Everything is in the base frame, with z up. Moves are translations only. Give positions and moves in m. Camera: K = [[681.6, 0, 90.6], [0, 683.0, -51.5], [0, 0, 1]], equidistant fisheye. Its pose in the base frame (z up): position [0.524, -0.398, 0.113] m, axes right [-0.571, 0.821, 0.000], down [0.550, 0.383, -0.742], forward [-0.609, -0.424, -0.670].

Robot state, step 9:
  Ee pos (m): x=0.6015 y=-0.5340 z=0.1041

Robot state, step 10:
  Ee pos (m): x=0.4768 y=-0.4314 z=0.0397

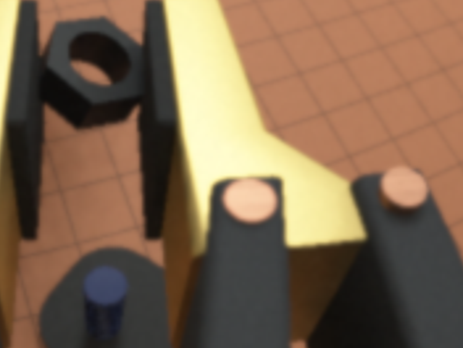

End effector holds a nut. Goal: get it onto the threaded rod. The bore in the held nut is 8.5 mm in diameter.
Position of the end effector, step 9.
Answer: x=0.6015 y=-0.5340 z=0.1041

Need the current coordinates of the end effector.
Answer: x=0.4768 y=-0.4314 z=0.0397

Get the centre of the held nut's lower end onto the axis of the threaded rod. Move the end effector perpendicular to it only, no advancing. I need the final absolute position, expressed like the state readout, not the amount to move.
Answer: x=0.4842 y=-0.4219 z=0.0397

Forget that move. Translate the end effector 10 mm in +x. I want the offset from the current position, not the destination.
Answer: x=0.0100 y=0.0000 z=0.0000
